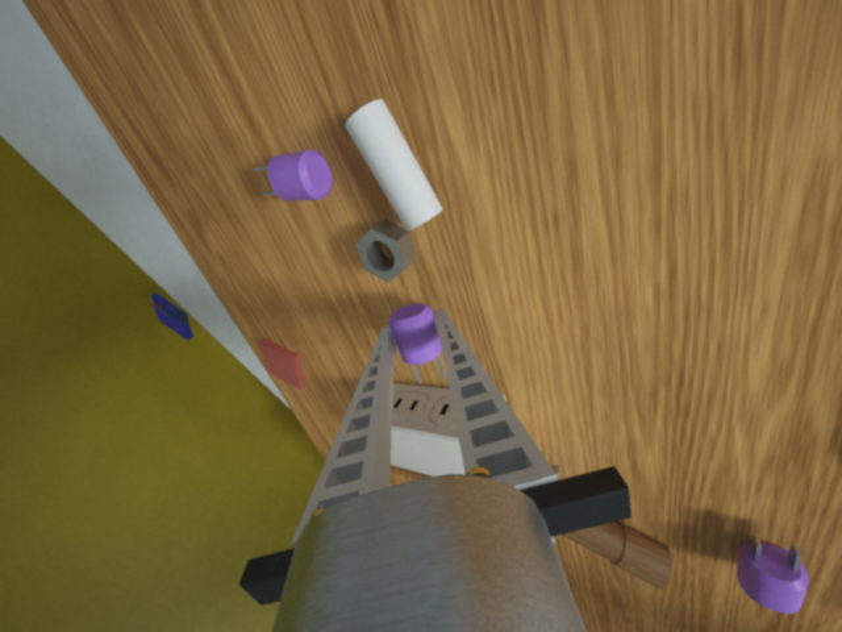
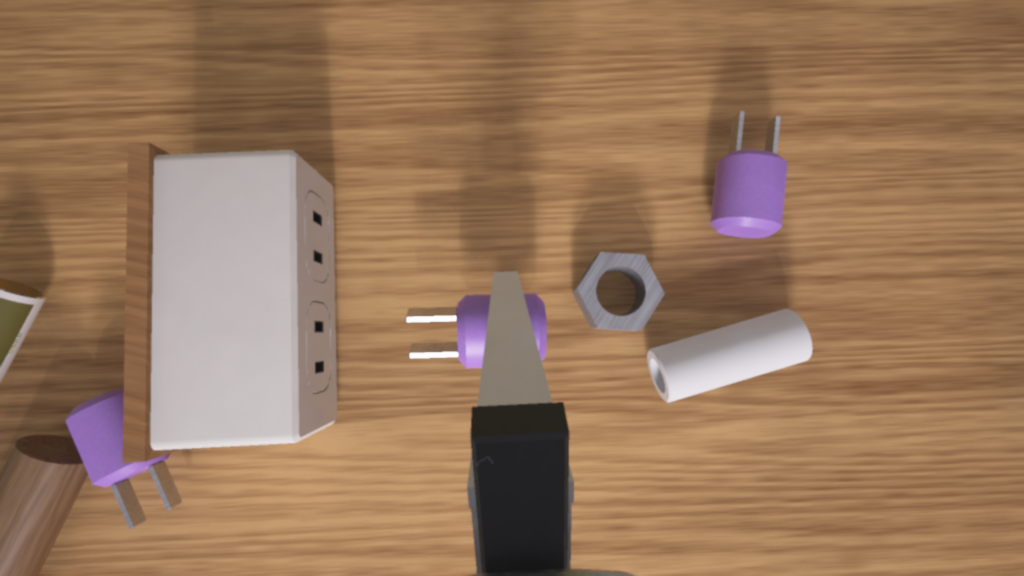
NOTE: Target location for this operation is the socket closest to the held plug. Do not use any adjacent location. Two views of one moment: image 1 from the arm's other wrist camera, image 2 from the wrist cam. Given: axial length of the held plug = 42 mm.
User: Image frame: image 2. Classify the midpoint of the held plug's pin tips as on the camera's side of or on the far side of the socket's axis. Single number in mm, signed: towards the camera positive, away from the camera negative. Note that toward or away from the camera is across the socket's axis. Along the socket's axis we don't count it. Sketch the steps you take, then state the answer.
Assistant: Image 2: leading end at (408, 332), socket at (319, 346)
Image 1: leading end at (431, 377), socket at (453, 410)
Let g be the gap along the axis, d the offset away from image 2's camera, and s the offset downward in image 2
s ≈ -3.0 mm
In image 2 it looks 26.1 mm out along the axis: 0.95 g + 0.32 d = 26.1
In image 1 it looks -4.9 mm across the axis (right is positive): 0.61 d + 0.79 s = -4.9
Solving: g = 28.9 mm, d = -4.1 mm
Answer: 4.1
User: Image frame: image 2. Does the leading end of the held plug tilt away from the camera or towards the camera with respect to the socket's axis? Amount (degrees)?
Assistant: 2° towards
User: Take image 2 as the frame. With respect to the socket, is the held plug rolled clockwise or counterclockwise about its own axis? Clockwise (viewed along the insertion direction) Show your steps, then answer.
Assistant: Across its leading end, its midline runs from (406, 312) to (410, 352)
Matched to the socket, that would run from (408, 310) to (408, 355)
So it's rolled about 30° counterclockwise
Answer: Counterclockwise
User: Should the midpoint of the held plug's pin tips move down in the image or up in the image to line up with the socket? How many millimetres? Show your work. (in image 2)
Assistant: Leading end at (408, 332), socket at (319, 346)
Gap along the axis ≈ 28.9 mm
Pushed straight in, it lands at (314, 337)
Its miss has a component of 9.7 px up in the image
Scale that way ≈ 3.21 px/mm
Offset = 9.7 / 3.21 = 3.0 mm
Answer: 3.0 mm down
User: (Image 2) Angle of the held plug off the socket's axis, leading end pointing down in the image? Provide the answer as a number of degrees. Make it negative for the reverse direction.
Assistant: -1
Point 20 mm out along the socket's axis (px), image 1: (444, 385)
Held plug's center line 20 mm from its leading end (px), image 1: (421, 347)
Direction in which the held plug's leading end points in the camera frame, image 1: [0.29, 0.87, 0.39]
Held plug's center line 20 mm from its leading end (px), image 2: (473, 331)
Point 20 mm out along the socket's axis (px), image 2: (382, 343)
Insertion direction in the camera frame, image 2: [-1.00, 0.05, -0.02]
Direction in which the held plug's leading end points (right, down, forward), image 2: [-1.00, 0.02, -0.06]
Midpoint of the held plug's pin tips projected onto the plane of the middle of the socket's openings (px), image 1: (446, 415)
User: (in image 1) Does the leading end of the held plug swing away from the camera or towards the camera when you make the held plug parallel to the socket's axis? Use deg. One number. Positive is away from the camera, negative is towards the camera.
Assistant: 1
